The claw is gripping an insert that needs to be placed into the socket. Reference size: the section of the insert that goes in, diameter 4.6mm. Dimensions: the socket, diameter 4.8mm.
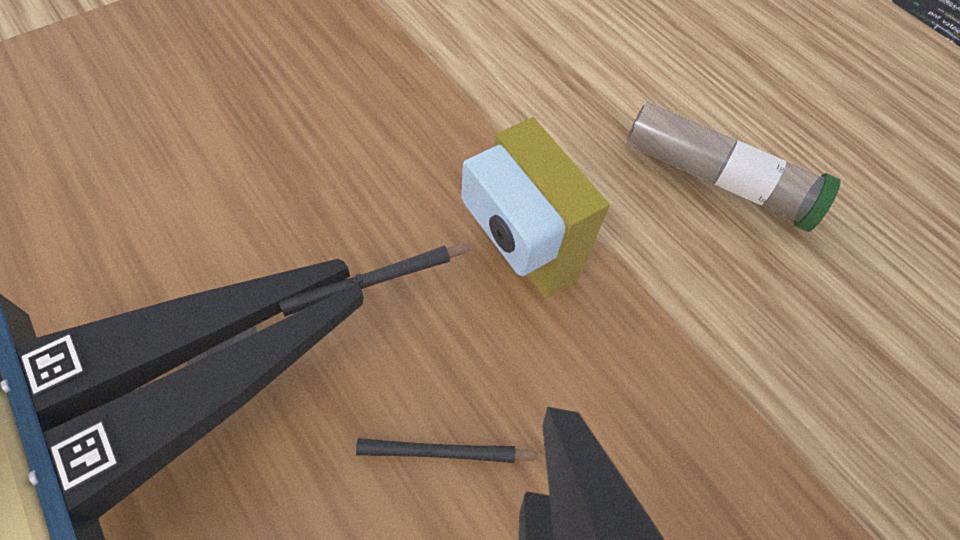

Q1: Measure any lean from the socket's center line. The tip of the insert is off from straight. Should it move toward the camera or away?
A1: away
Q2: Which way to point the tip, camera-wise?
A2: Away from the camera.
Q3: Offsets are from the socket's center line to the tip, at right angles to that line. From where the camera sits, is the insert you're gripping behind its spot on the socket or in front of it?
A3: In front
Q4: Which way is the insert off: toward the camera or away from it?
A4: Toward the camera, 4 mm.
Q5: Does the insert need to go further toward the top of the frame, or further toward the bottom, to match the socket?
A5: Further toward the bottom
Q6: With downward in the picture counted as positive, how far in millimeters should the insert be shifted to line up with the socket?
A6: +2 mm
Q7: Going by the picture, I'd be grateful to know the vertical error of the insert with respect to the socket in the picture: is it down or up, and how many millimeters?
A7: Up, 2 mm
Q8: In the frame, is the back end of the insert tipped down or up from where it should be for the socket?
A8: up
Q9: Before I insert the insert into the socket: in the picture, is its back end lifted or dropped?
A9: Lifted
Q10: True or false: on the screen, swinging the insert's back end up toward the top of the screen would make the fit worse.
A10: True
